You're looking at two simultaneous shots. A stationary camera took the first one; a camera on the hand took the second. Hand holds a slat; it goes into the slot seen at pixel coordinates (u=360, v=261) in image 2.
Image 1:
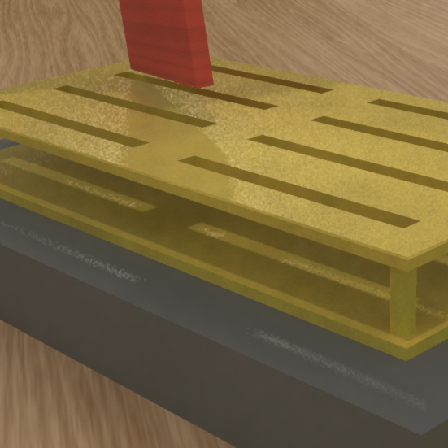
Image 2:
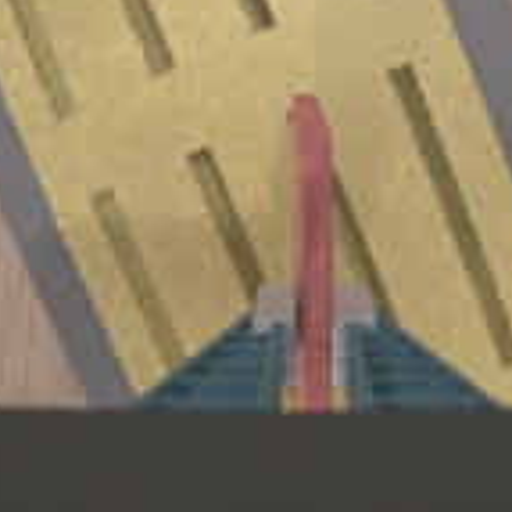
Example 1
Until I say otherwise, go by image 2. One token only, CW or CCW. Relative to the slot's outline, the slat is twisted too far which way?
CW
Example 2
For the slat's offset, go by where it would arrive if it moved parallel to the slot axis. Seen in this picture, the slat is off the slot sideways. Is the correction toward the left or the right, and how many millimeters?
Toward the right, 12 mm
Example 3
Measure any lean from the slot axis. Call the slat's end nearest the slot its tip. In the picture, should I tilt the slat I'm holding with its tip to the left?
No
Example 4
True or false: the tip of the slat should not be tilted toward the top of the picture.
True
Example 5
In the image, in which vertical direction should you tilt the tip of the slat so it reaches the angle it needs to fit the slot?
Down
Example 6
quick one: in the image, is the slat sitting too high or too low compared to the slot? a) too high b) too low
a
